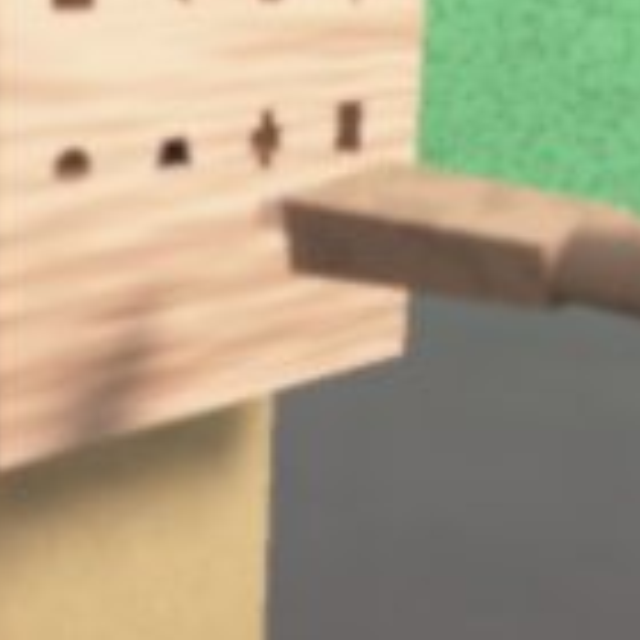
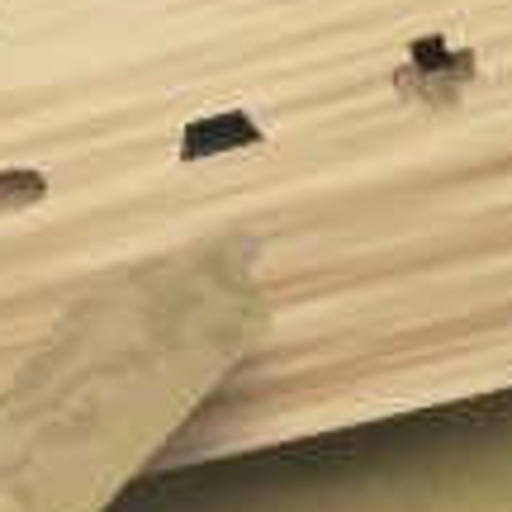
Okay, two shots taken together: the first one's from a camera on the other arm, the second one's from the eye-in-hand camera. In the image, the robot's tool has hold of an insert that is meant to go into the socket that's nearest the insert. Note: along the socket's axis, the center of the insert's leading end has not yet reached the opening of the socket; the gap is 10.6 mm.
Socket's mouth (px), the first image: (174, 152)
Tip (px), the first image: (276, 205)
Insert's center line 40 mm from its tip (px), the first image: (613, 264)
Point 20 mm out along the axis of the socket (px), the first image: (375, 170)
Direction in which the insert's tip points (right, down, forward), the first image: [-0.54, -0.32, 0.78]
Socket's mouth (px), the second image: (218, 134)
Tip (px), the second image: (227, 243)
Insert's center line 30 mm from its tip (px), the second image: (38, 468)
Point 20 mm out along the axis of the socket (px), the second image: (209, 248)
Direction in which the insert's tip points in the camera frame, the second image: [0.48, -0.55, 0.68]
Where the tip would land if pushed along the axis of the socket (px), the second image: (231, 183)
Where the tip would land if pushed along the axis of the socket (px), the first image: (172, 195)
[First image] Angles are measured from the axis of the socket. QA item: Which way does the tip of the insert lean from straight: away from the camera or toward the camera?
The tip leans 21° away from the camera.
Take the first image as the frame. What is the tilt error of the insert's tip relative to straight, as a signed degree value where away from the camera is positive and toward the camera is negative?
+21°
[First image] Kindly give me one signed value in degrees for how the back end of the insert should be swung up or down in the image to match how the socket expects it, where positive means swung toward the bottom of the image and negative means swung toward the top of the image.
-2°
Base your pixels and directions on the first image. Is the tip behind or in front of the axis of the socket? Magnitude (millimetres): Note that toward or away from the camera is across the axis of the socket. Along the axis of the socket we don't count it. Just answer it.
0 mm
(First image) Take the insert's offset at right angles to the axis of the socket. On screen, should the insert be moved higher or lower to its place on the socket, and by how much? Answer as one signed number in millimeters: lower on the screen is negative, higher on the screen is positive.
+4 mm
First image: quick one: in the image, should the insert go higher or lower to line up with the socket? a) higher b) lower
a
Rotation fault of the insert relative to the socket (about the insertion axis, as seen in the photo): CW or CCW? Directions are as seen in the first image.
CCW
